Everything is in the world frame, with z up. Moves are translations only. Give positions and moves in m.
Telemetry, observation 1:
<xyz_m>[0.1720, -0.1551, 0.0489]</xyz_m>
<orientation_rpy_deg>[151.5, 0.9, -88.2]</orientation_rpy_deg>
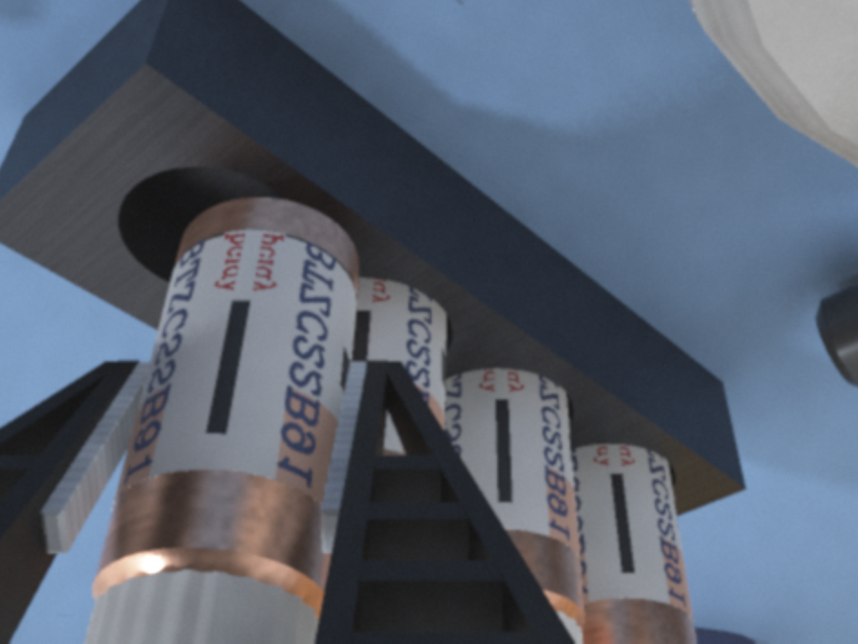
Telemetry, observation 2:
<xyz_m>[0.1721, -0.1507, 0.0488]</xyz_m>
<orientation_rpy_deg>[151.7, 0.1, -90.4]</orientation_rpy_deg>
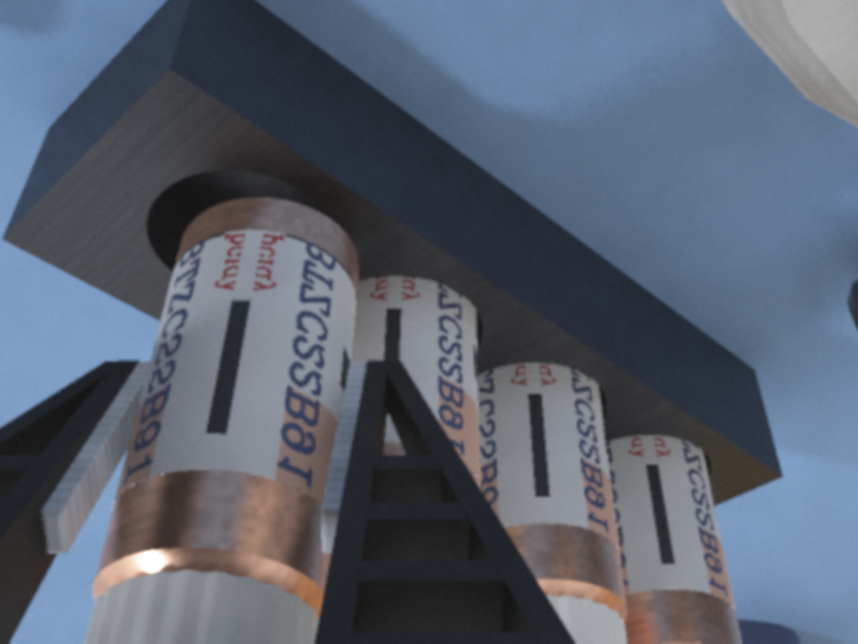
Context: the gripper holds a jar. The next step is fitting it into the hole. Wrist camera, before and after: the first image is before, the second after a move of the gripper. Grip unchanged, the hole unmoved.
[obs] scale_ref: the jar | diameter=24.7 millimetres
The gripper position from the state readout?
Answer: [0.1721, -0.1507, 0.0488]
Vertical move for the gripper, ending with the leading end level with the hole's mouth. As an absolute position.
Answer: [0.1721, -0.1507, 0.0451]
